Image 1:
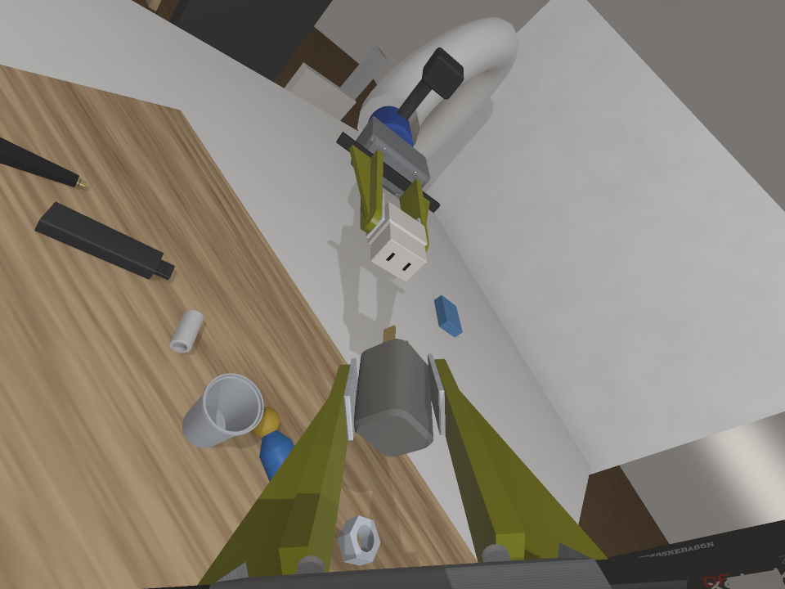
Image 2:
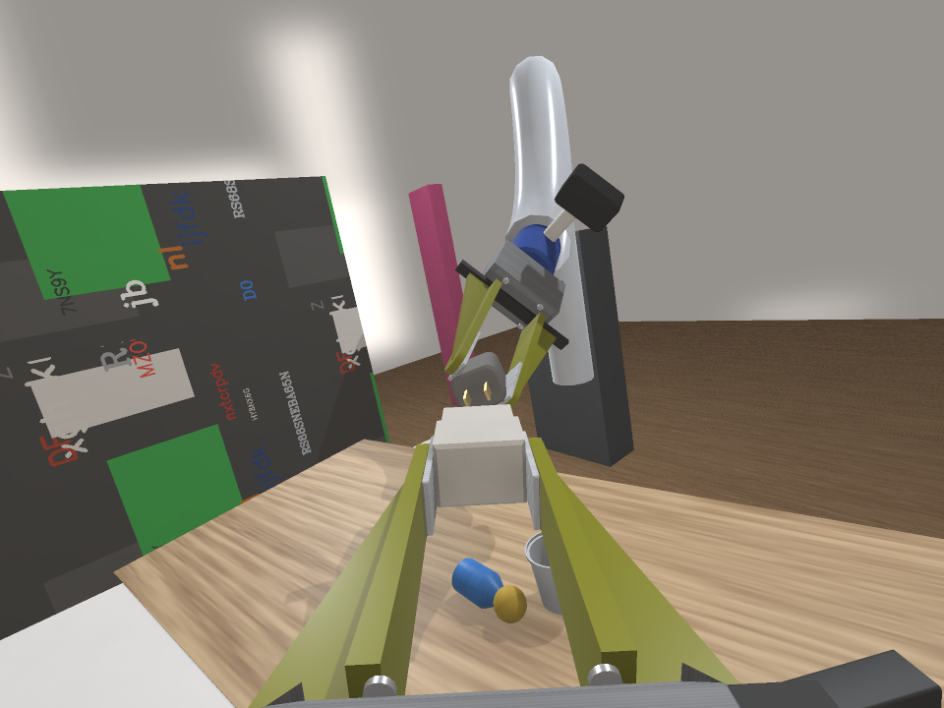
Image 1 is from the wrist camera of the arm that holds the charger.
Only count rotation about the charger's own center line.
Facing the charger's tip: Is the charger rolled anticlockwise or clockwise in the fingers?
Clockwise
